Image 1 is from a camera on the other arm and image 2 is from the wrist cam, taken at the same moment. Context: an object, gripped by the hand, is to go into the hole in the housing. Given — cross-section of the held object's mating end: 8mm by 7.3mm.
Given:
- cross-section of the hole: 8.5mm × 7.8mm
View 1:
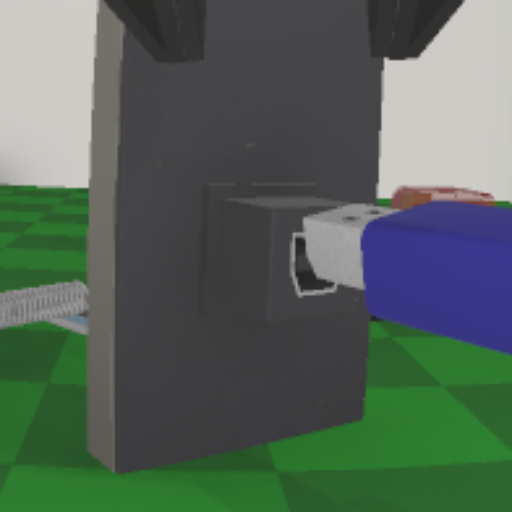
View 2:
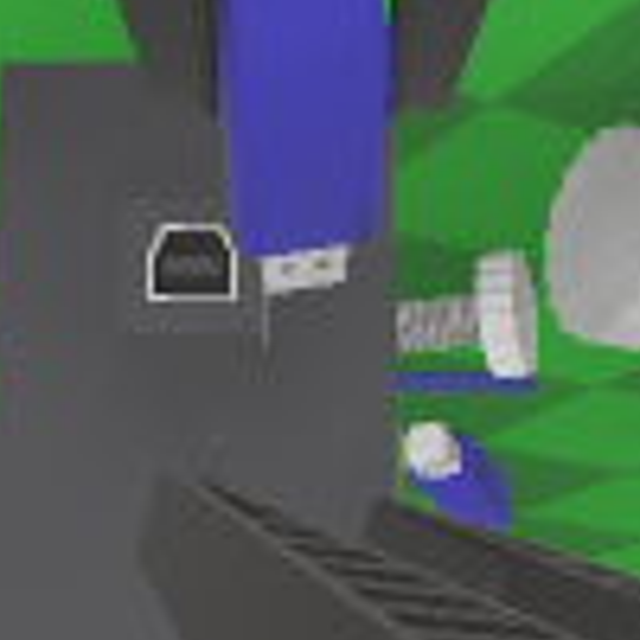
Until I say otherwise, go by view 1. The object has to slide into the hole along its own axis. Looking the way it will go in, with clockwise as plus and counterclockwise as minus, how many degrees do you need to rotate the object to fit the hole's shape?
+10°
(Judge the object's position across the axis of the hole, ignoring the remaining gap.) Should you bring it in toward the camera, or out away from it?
Out away from it
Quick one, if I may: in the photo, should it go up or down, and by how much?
Down, 3.1 mm
